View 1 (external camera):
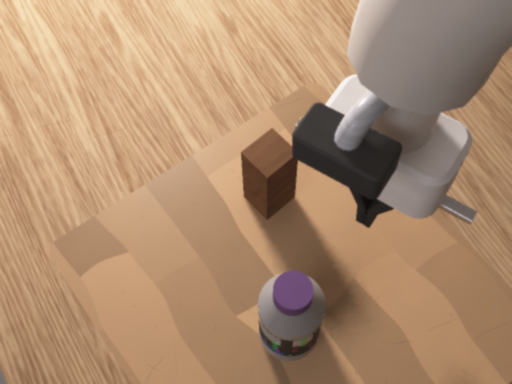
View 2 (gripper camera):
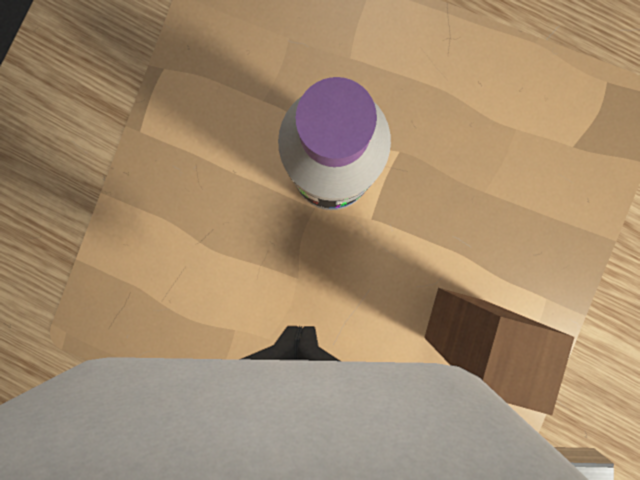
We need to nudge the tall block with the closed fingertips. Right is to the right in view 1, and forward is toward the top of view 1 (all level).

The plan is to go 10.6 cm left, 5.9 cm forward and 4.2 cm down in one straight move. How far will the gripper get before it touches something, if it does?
About 7.3 cm
